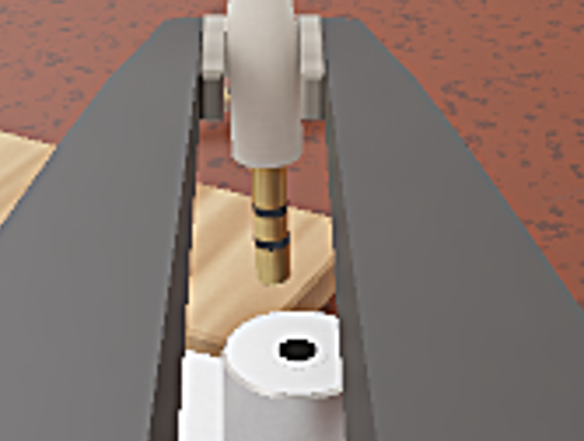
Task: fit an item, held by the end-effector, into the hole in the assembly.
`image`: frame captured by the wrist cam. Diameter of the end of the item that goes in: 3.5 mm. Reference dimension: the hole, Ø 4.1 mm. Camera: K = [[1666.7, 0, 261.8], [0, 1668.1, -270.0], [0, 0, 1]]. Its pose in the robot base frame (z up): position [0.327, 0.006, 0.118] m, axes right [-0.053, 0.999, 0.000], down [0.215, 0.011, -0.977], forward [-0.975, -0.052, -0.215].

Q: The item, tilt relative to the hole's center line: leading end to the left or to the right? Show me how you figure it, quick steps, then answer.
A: Leading end at [274, 279]
20 mm back along its center line: [264, 95]
If it were straight, that would be at [274, 94]
The difference has a component of 9.8 px to the left
At about 10.21 px/mm, that's 9.8 / 10.21 = 1.0 mm
Its back end leans asin(1.0 / 20) = 3° that way, so its leading end points to the right
=> right

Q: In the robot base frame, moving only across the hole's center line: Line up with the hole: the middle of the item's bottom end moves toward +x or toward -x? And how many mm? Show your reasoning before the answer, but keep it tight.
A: Move to the right ≈ 2.4 mm, along [-0.04, 1.00, 0.00]
Move further from the camera ≈ 0.1 mm, along [-1.00, -0.04, 0.00]
x: 2.4 × -0.04 + 0.1 × -1.0 = -0.2 mm
=> 0.2 mm -x

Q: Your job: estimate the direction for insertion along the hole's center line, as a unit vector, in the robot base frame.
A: [0.00, 0.00, -1.00]

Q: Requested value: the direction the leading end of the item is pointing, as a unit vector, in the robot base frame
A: [-0.01, 0.05, -1.00]

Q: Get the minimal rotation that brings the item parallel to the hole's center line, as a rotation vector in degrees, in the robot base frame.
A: [-3, 0, 0]

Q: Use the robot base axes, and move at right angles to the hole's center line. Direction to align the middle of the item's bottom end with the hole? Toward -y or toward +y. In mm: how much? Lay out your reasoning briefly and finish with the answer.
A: Move to the right ≈ 2.4 mm, along [-0.04, 1.00, 0.00]
Move further from the camera ≈ 0.1 mm, along [-1.00, -0.04, 0.00]
y: 2.4 × 1.0 + 0.1 × -0.04 = 2.4 mm
=> 2.4 mm +y
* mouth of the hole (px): [297, 350]
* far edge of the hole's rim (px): [297, 339]
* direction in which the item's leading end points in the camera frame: [0.05, 0.97, 0.22]
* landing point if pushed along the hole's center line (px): [274, 350]
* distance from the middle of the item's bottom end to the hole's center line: 2.4 mm
